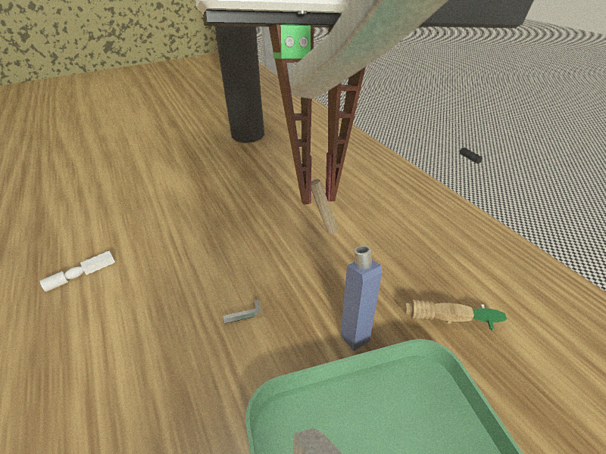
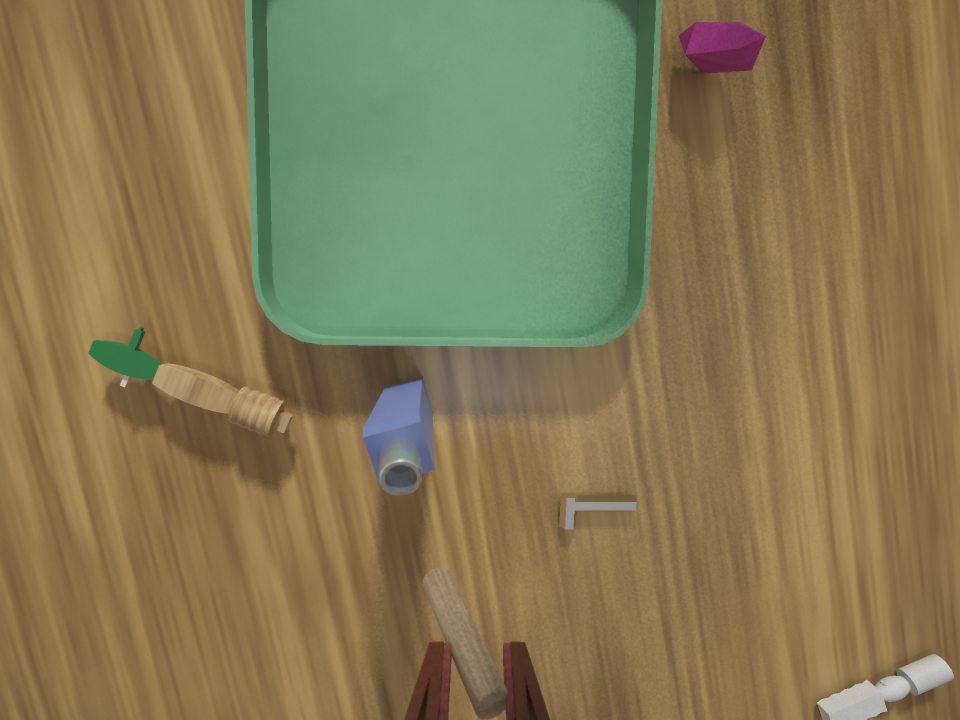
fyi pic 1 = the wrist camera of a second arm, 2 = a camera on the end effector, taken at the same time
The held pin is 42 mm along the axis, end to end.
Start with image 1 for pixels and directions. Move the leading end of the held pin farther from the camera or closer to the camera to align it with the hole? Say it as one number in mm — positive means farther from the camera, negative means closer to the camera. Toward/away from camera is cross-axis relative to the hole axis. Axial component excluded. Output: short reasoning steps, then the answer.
Image 1: tip at x=332, y=230, hole at x=362, y=249
Image 2: tip at x=436, y=579, hole at x=400, y=478
Let g be the gap along the axis, d the offset away from image 1's camera, and s the offset to the right in image 1
s ≈ -19.0 mm
In image 1 it looks 16.4 mm out along the axis: 0.87 g + 0.5 d + 0.02 s = 16.4
In image 2 it looks 28.9 mm out along the axis: 0.56 g + 0.78 d - 0.28 s = 28.9
Solving: g = 3.3 mm, d = 27.9 mm
Final answer: -27.9

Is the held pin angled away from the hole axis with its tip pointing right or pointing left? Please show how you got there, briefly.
Tip at x=332, y=230
30 mm back along its center line: x=320, y=197
If it were straight, that would be at x=327, y=193
The difference has a component of 7.4 px left
At about 1.42 px/mm, that's 7.4 / 1.42 = 5.2 mm
Its rear end leans asin(5.2 / 30) = 10° that way, so its tip points right
Final answer: right

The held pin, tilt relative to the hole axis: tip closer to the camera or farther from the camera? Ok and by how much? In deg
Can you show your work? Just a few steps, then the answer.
Tip at x=332, y=230
30 mm back along its center line: x=320, y=197
If it were straight, that would be at x=327, y=193
The difference has a component of 2.0 px closer to the camera
At about 0.5 px/mm, that's 2.0 / 0.5 = 4.0 mm
Its rear end leans asin(4.0 / 30) = 8° that way, so its tip points farther from the camera
Final answer: farther, 8 degrees
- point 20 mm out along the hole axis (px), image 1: x=359, y=223
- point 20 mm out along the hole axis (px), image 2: x=403, y=527
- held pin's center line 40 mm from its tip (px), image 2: x=488, y=695
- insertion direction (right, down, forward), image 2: [-0.16, -0.38, 0.91]
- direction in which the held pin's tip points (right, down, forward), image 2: [-0.36, -0.30, 0.88]
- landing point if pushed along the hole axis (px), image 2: x=434, y=570
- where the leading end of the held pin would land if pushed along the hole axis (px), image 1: x=333, y=234

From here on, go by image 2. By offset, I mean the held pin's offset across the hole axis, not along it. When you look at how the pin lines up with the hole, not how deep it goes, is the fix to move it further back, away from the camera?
No

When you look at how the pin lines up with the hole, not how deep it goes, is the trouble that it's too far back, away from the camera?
Yes

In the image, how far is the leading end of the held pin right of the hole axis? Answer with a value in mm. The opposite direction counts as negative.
7.1

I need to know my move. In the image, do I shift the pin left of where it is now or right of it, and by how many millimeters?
Left of it, 7.1 mm

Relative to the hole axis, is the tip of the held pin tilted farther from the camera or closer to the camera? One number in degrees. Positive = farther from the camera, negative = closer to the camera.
3
